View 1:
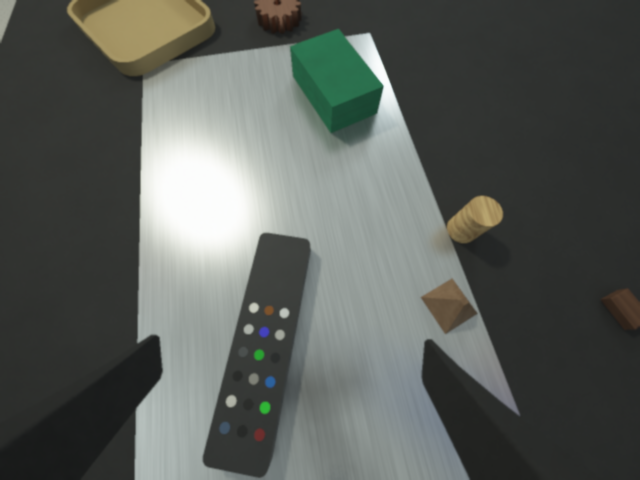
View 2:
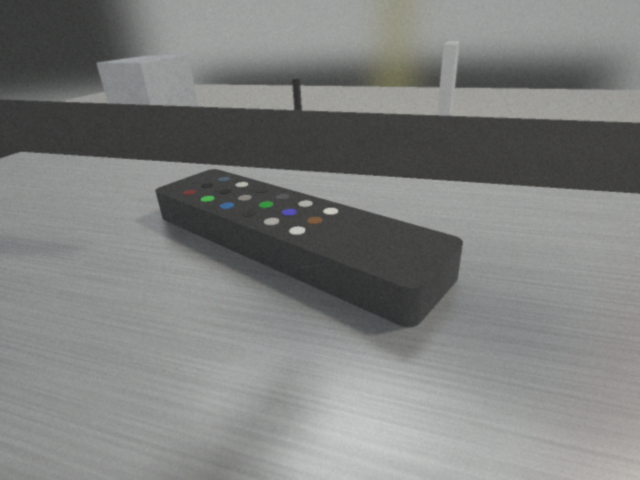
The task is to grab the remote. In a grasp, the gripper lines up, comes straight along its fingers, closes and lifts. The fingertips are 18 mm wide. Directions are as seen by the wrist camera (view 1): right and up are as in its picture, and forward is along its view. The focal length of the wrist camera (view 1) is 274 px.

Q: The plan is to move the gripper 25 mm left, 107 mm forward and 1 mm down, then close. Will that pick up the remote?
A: No.

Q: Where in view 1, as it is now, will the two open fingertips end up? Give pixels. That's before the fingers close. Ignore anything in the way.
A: (209, 297) and (337, 299)

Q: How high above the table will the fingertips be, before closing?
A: 23 mm

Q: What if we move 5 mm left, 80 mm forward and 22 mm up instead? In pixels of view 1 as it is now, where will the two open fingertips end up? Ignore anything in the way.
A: (223, 271) and (369, 273)

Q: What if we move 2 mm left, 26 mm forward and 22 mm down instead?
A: (189, 379) and (398, 382)

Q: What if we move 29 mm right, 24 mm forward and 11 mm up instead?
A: (254, 307) and (466, 311)

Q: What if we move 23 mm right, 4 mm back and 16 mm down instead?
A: (219, 403) and (491, 408)
